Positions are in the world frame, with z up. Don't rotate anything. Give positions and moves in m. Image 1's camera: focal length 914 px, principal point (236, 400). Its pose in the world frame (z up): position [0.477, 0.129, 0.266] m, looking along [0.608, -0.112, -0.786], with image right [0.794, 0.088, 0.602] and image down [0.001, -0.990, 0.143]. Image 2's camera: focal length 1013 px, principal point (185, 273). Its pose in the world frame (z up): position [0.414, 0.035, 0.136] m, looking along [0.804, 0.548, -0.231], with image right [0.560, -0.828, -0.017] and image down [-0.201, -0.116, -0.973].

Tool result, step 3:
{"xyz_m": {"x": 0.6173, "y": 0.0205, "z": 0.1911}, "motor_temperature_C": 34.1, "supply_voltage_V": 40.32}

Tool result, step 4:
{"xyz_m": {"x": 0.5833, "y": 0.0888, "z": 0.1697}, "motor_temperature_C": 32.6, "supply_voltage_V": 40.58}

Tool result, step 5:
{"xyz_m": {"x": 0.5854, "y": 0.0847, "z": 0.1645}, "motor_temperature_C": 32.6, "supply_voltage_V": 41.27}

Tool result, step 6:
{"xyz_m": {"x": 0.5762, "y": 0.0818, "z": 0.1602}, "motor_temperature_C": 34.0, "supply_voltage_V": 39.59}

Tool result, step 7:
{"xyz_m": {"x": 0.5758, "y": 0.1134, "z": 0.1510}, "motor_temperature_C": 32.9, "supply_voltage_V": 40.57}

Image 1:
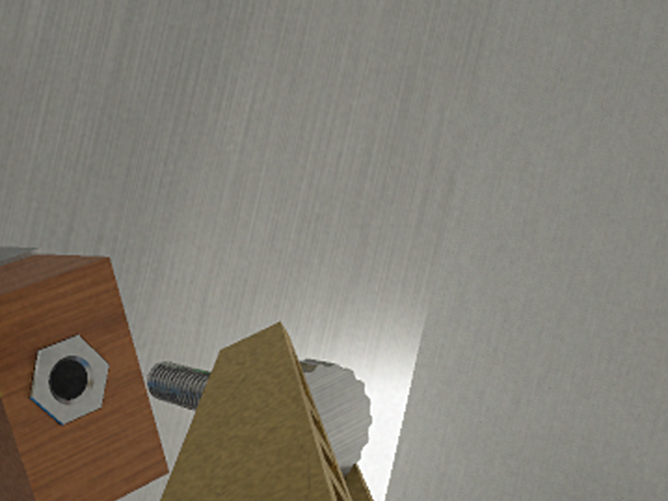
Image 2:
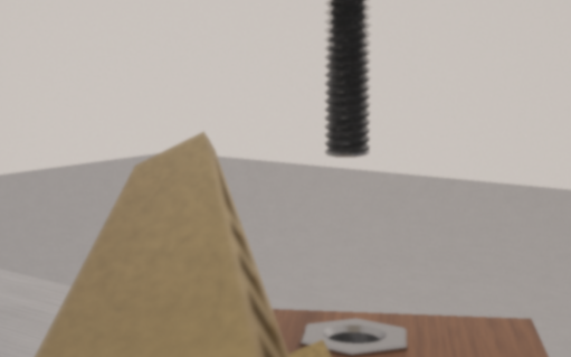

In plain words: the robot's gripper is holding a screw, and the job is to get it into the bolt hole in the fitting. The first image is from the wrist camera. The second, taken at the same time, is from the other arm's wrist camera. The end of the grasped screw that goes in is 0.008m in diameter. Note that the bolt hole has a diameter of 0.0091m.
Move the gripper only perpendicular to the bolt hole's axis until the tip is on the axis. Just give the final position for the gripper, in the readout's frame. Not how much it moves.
{"x": 0.5717, "y": 0.1094, "z": 0.1510}

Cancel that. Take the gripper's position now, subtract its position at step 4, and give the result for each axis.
{"x": -0.0075, "y": 0.0246, "z": -0.0187}
